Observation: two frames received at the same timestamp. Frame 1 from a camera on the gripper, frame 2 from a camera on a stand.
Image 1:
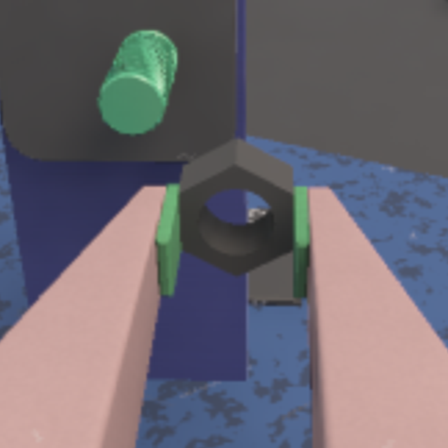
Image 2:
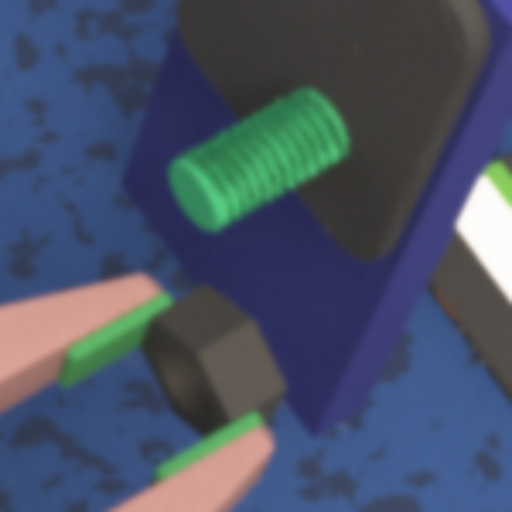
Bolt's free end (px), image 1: (130, 105)
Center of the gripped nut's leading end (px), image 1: (238, 192)
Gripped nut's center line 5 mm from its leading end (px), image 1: (237, 210)
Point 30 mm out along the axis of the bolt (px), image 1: (92, 213)
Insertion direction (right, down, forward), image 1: [0.02, -0.49, 0.87]
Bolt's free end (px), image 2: (192, 196)
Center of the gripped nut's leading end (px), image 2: (241, 349)
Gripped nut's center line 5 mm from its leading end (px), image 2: (208, 369)
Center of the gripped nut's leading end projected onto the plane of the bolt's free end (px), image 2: (251, 343)
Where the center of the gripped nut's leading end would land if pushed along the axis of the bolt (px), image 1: (238, 187)
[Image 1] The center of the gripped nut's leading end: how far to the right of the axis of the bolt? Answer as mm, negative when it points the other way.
18
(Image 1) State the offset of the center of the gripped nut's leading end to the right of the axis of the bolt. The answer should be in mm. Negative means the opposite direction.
18
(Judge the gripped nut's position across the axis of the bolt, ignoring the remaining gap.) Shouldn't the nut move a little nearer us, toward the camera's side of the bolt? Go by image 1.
Yes
